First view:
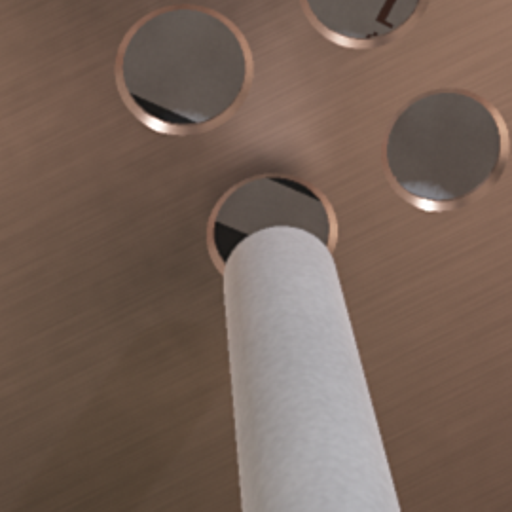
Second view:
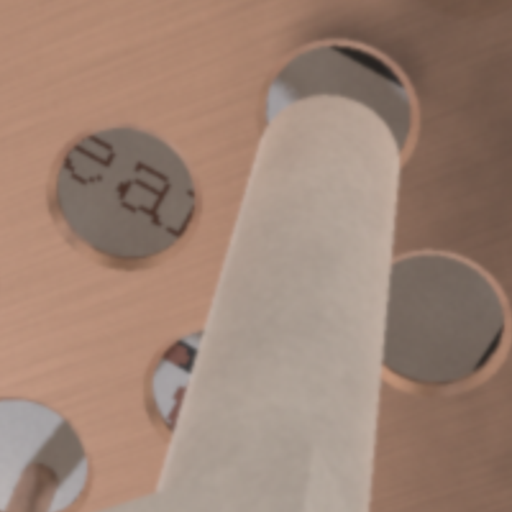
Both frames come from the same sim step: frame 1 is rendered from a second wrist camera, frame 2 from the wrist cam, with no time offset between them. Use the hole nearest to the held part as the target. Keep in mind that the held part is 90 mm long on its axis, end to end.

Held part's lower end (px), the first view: (279, 278)
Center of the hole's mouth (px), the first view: (272, 234)
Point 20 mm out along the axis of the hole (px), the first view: (285, 307)
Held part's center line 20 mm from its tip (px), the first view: (294, 362)
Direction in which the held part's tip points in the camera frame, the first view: [-0.14, -0.28, 0.95]
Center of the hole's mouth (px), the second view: (337, 117)
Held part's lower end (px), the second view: (328, 161)
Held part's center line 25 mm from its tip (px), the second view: (304, 284)
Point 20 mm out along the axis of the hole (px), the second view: (321, 198)
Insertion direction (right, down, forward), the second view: [0.14, -0.22, 0.96]
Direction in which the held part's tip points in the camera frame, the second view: [0.14, -0.23, 0.96]
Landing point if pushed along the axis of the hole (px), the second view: (337, 114)
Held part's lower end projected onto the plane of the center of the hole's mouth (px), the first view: (272, 236)
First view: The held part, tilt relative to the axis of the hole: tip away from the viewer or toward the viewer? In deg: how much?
0.1 degrees away
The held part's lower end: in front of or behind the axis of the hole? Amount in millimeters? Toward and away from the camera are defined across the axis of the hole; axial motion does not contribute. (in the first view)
0 mm
